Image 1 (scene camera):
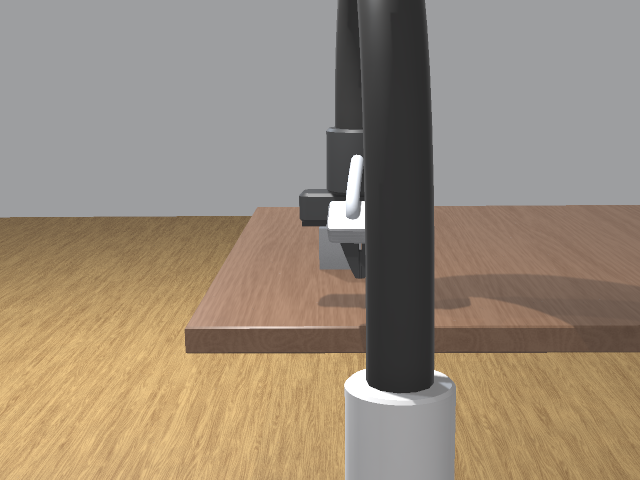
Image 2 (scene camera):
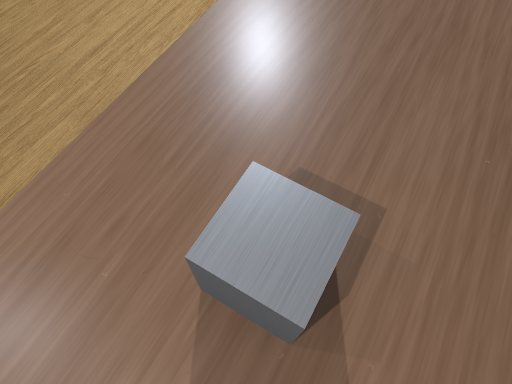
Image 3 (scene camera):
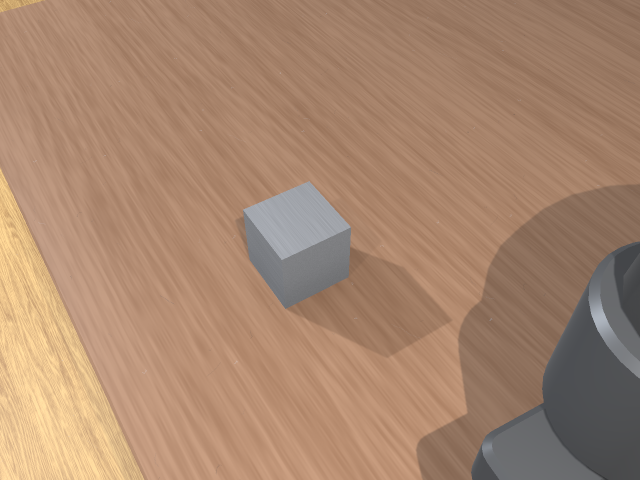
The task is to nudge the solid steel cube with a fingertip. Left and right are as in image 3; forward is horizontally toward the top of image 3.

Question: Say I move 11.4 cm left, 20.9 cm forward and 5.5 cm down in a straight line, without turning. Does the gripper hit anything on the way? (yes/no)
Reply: yes
